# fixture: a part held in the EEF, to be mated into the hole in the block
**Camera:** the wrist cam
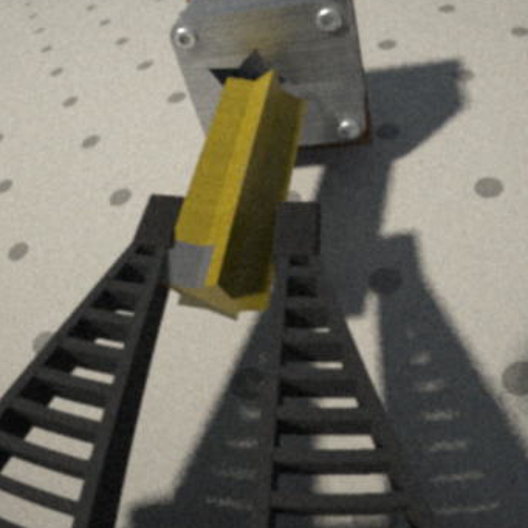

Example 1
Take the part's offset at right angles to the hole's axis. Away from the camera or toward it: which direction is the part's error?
Toward the camera.

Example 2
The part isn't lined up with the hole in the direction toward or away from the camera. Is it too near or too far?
Too near

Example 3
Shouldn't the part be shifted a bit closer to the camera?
No

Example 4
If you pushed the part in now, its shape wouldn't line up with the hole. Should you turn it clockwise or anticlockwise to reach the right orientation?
Turn it anticlockwise.

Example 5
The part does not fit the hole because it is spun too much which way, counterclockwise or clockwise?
clockwise

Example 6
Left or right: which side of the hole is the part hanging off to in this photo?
right

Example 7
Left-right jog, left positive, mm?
4.2 mm

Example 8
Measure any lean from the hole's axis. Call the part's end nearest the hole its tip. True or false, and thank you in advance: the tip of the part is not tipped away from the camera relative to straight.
True
